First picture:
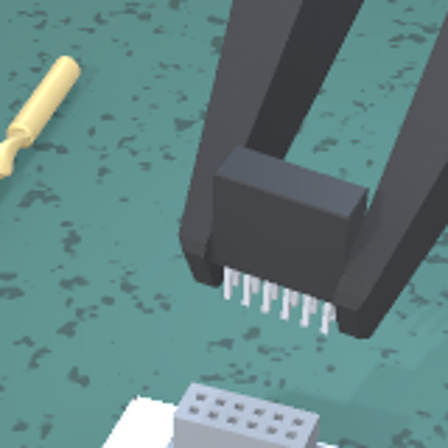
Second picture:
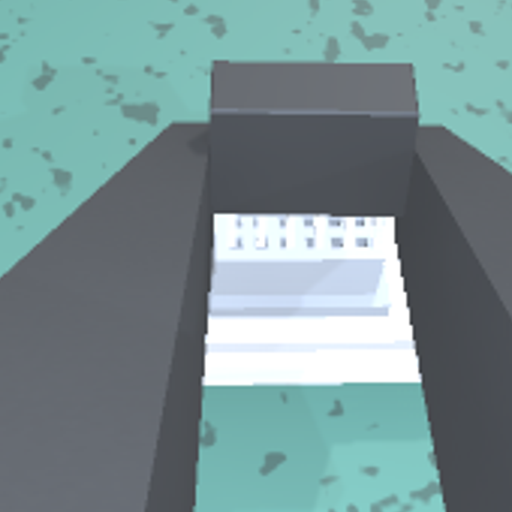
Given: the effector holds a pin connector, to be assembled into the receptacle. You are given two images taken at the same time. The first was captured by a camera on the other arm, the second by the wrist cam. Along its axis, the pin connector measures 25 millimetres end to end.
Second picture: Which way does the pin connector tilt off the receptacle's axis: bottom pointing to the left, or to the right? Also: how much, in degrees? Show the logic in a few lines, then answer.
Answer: Bottom at (304, 233)
20 mm back along its center line: (311, 118)
If it were straight, that would be at (324, 127)
The difference has a component of 14.4 px to the left
At about 9.15 px/mm, that's 14.4 / 9.15 = 1.6 mm
Its back end leans asin(1.6 / 20) = 5° that way, so its bottom points to the right
So: Right, 5 degrees
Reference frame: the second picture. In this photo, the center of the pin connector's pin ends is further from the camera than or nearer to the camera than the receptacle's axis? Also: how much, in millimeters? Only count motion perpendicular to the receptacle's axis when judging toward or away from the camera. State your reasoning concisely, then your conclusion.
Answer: The second picture: bottom at (304, 233), receptacle at (298, 231)
The first picture: bottom at (280, 307), receptacle at (245, 415)
Let g be the gap along the axis, d the offset away from the second picture's camera, and s the offset to the right in the second picture
s ≈ 0.7 mm
In the second picture it looks 0.0 mm out along the axis: 0.58 g + 0.81 d = 0.0
In the first picture it looks 17.6 mm out along the axis: 0.74 g - 0.56 d + 0.37 s = 17.6
Solving: g = 15.2 mm, d = -10.9 mm
So: Nearer, 10.9 mm
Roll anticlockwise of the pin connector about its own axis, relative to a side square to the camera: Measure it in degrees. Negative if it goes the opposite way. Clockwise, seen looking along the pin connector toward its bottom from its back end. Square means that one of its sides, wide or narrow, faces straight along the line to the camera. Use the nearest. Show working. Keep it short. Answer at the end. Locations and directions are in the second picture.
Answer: Across its bottom, its midline runs from (228, 231) to (380, 234)
Square to the camera, that would run from (228, 227) to (380, 238)
So it's rolled about 4° anticlockwise
So: 4
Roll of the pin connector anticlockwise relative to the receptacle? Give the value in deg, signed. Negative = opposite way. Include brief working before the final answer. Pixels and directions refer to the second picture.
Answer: Across its bottom, its midline runs from (228, 231) to (380, 234)
Matched to the receptacle, that would run from (228, 236) to (379, 229)
So it's rolled about 4° clockwise
So: -4
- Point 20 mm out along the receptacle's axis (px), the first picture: (247, 319)
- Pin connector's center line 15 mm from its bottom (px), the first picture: (286, 234)
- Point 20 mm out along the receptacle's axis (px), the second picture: (315, 139)
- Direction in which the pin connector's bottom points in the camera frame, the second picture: [0.00, 0.72, 0.70]
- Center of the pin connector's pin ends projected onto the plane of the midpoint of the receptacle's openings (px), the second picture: (291, 299)
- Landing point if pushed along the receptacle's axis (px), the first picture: (277, 378)
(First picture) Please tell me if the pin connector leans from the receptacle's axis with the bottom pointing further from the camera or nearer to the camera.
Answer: Further
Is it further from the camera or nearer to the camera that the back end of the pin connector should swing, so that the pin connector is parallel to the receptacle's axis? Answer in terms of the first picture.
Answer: Further
